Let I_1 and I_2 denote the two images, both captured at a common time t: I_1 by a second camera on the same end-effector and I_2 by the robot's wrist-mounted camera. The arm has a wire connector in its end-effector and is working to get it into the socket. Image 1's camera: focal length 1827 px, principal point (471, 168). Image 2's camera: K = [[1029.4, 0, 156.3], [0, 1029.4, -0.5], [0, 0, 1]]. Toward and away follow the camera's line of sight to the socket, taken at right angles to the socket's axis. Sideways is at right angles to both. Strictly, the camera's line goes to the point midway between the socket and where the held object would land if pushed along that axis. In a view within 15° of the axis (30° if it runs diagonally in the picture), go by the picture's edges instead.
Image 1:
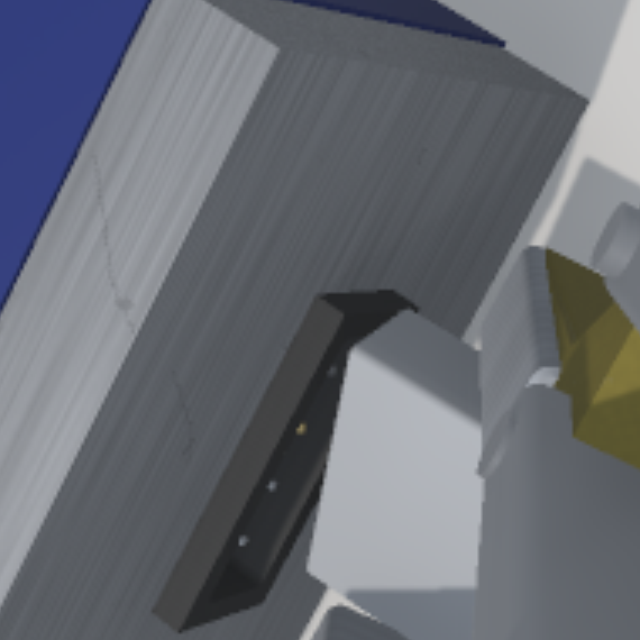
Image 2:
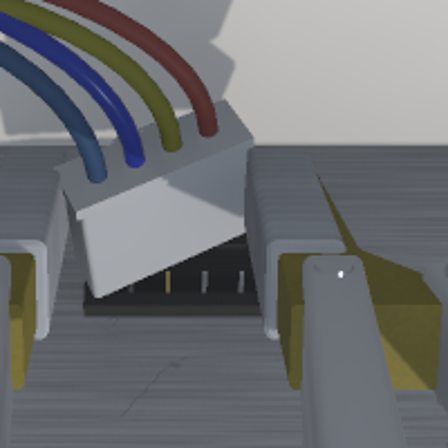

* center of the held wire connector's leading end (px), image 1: (354, 442)
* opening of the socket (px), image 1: (301, 467)
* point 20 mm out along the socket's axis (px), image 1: (478, 601)
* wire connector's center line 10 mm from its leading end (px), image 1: (445, 500)
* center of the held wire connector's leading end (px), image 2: (162, 245)
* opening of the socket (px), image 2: (186, 267)
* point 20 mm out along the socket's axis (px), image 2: (189, 188)
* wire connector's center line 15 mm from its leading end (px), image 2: (157, 185)
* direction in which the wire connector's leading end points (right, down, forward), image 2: [0.06, 0.76, 0.65]
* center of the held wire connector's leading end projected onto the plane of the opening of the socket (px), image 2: (162, 254)
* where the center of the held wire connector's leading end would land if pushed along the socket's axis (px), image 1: (335, 428)
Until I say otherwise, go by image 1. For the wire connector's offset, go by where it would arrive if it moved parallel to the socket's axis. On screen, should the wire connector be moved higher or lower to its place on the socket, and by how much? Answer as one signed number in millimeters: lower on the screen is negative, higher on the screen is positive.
-4.5 mm
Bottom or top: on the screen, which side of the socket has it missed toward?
top
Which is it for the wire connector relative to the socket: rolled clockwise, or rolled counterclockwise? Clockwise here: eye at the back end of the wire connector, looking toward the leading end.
counterclockwise
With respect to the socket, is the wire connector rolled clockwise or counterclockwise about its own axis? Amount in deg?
26° counterclockwise
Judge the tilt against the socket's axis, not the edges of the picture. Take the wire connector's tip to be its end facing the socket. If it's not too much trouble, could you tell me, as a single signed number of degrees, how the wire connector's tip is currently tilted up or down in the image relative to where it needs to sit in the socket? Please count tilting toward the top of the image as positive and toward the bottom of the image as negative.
-3°
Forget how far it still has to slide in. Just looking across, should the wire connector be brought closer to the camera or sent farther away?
closer
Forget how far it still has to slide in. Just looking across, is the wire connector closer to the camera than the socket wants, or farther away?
farther away
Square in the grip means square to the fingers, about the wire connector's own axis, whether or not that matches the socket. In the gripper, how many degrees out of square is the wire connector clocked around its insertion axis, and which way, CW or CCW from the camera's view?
26° CCW
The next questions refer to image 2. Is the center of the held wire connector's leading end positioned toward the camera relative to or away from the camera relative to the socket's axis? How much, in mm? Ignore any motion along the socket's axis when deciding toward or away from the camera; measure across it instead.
2.5 mm away
